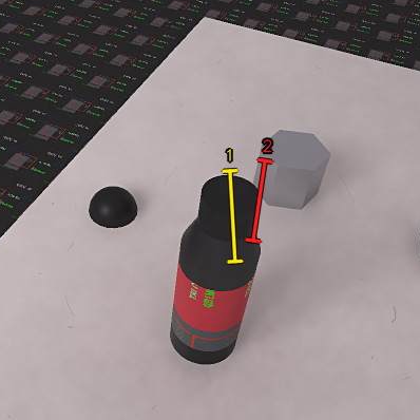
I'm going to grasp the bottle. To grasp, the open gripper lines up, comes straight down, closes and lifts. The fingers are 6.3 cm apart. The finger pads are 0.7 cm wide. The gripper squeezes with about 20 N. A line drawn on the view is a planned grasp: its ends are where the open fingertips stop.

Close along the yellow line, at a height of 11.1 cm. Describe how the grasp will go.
It's held firmly, and lifts cleanly.
